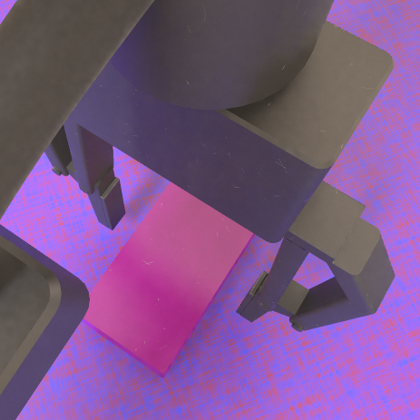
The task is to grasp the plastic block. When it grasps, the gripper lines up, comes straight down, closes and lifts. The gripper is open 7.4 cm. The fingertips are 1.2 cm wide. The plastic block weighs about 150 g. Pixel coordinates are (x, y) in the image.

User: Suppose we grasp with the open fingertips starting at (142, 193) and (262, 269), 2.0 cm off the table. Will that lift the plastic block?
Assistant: Yes.
